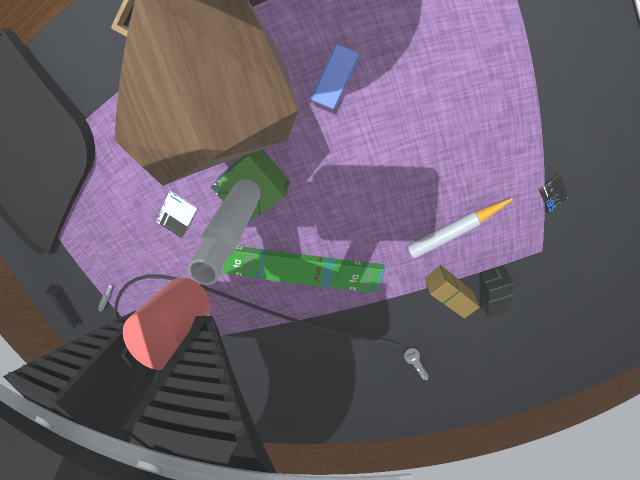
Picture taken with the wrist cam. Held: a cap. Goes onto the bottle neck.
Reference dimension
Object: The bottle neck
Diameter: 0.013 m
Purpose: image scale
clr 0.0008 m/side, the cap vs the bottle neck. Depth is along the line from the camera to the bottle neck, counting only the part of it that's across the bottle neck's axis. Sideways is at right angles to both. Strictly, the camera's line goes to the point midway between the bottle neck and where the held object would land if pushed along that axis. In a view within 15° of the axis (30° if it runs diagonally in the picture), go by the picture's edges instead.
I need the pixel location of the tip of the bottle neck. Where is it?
(202, 272)

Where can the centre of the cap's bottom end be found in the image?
(186, 301)

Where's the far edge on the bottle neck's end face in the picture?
(197, 282)

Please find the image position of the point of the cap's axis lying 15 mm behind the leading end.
(169, 320)

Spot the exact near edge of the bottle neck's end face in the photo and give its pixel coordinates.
(208, 262)

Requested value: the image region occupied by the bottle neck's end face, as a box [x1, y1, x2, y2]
[187, 259, 218, 285]

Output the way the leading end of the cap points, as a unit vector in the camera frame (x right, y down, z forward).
[-0.01, -0.23, 0.97]

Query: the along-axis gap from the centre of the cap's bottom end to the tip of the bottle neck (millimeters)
16.5

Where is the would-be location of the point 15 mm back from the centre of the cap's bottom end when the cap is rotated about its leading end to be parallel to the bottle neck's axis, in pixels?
(171, 333)

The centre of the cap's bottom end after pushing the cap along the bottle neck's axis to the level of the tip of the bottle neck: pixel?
(201, 271)

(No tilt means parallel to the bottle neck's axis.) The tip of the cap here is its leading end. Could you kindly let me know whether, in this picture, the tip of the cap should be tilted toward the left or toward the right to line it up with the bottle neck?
The tip should be tilted toward the left.

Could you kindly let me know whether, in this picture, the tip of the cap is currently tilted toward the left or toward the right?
The tip is tilted toward the right.

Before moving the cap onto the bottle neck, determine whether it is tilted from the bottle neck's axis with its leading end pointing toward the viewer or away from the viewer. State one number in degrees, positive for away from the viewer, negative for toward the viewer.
19

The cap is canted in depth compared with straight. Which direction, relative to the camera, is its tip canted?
Away from the camera

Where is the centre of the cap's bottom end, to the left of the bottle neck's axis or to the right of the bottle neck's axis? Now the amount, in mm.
0.5 mm left

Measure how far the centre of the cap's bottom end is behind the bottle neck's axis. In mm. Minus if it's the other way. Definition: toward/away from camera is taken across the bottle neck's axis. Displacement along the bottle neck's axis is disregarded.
-0.4
